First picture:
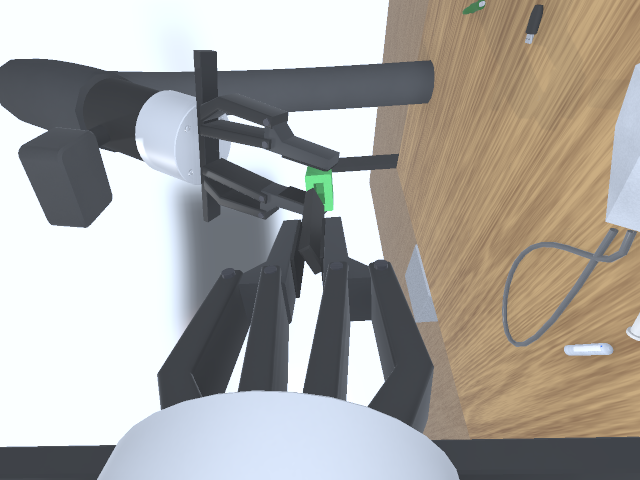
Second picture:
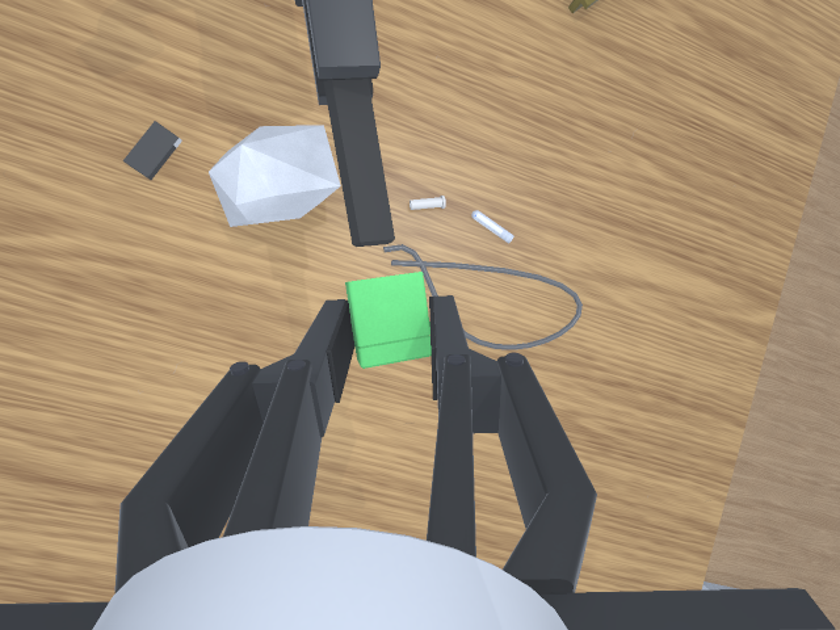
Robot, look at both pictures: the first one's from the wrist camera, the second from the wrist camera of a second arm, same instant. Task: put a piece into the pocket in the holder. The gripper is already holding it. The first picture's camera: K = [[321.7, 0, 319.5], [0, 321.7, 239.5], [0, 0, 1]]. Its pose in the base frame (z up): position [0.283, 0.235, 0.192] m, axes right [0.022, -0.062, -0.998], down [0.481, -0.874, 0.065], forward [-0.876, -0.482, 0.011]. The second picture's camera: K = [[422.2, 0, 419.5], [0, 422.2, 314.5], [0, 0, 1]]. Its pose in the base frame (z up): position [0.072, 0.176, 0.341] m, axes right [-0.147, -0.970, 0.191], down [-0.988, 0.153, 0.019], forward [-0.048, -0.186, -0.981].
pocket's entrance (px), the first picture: (319, 193)
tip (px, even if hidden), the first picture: (315, 198)
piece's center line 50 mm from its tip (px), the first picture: (313, 233)
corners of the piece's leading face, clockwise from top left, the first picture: (307, 191), (312, 188), (322, 204), (317, 207)
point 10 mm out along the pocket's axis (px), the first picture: (318, 199)
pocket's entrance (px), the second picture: (382, 276)
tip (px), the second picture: (374, 244)
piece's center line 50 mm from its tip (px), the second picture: (348, 96)
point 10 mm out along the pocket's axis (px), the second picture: (378, 248)
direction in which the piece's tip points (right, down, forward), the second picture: [0.16, 0.98, 0.07]
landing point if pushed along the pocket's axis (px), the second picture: (379, 277)
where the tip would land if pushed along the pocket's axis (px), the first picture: (315, 192)
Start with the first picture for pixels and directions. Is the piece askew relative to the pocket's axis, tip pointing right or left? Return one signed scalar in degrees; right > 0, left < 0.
-1.7
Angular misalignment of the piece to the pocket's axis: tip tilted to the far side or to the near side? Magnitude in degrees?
far side, 1.6°
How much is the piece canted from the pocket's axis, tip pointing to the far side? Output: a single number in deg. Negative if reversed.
1.6
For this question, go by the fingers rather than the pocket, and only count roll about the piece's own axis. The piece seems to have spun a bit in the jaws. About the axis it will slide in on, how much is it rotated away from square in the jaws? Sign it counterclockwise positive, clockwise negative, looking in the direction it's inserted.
24.5°
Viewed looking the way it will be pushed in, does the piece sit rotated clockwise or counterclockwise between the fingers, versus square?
counterclockwise
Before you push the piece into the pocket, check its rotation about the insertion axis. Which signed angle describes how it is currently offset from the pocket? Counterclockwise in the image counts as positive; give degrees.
+24.4°
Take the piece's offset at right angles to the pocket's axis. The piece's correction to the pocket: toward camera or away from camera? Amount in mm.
Away from camera, 1 mm.
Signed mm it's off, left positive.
2 mm
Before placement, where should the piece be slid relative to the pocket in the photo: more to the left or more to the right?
It should be slid more to the right.
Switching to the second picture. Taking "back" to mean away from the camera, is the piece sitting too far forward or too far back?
too far forward
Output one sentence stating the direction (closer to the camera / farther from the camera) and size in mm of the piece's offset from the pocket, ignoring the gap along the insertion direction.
The piece is 2 mm closer to the camera.
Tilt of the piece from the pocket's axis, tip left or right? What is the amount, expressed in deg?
right, 1.5°
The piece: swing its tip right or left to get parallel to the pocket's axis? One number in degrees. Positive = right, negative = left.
-1.5
